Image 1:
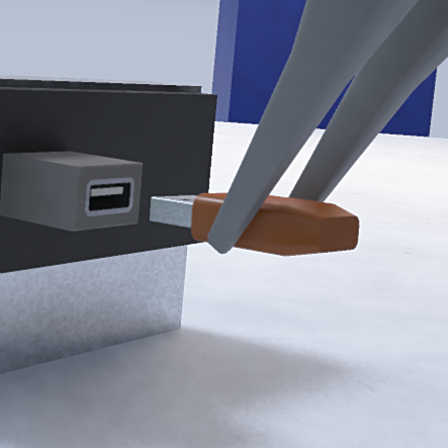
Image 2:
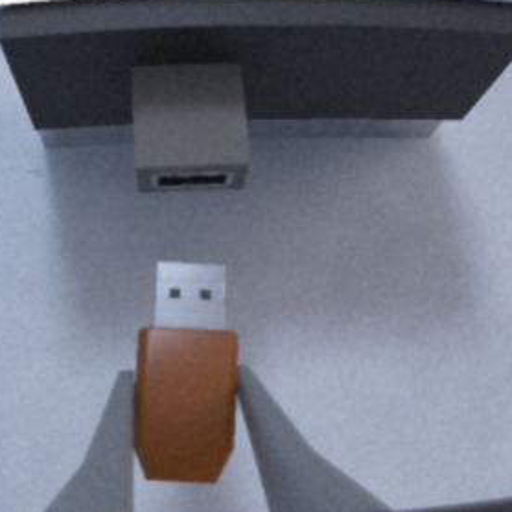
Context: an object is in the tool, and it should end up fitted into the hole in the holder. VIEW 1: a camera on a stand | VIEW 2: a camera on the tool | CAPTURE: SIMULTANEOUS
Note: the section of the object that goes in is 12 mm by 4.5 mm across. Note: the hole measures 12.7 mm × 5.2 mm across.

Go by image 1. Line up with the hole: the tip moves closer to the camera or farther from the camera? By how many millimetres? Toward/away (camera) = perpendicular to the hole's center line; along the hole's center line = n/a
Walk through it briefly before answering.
Image 1: tip at (171, 207), hole at (110, 196)
Image 2: tip at (190, 265), hole at (192, 179)
Let g be the gap along the axis, d the offset away from image 1's camera, and s the offset downward in image 1
s ≈ -0.1 mm
In image 1 it looks 11.7 mm out along the axis: 0.78 g + 0.63 d = 11.7
In image 2 it looks -1.2 mm across the axis (right is positive): 0.97 d - 0.23 s = -1.2
Solving: g = 16.0 mm, d = -1.3 mm
Final answer: 1.3 mm farther

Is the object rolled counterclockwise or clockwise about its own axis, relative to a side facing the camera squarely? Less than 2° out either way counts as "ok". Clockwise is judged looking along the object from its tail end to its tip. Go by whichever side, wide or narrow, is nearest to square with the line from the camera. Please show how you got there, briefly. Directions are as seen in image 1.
Across its tip, its midline runs from (170, 219) to (171, 195)
Square to the camera, that would run from (169, 219) to (173, 196)
So it's rolled about 8° counterclockwise
Final answer: counterclockwise

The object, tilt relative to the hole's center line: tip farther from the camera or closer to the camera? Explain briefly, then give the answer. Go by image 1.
If it were straight, the object would be seen about 54° from end-on
It's seen about 49° from end-on
Its tail end leans 54 - 49 = 5° closer to the camera, so its tip points farther from the camera
Final answer: farther

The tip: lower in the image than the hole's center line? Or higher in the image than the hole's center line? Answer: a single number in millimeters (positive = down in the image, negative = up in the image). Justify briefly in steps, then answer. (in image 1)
Tip at (171, 207), hole at (110, 196)
Gap along the axis ≈ 16.1 mm
Pushed straight in, it lands at (106, 195)
Its miss has a component of 0.3 px up in the image
Scale that way ≈ 5.04 px/mm
Offset = 0.3 / 5.04 = 0.1 mm
Final answer: -0.1
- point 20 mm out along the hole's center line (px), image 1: (191, 212)
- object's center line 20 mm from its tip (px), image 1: (255, 220)
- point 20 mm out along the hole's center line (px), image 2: (198, 287)
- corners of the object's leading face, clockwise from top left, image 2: (156, 260), (226, 263), (223, 271), (156, 267)
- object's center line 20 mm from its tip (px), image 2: (185, 379)
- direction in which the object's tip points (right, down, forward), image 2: [0.06, -0.97, 0.22]
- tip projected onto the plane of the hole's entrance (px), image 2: (185, 179)

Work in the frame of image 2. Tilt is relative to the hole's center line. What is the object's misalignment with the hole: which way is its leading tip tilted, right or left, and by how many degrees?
Right, 5 degrees

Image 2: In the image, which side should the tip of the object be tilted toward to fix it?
Left

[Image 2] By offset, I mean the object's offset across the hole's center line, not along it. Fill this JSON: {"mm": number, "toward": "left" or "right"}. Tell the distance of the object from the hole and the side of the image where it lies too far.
{"mm": 1.2, "toward": "left"}

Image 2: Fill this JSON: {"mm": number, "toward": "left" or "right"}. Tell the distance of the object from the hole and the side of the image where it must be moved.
{"mm": 1.2, "toward": "right"}
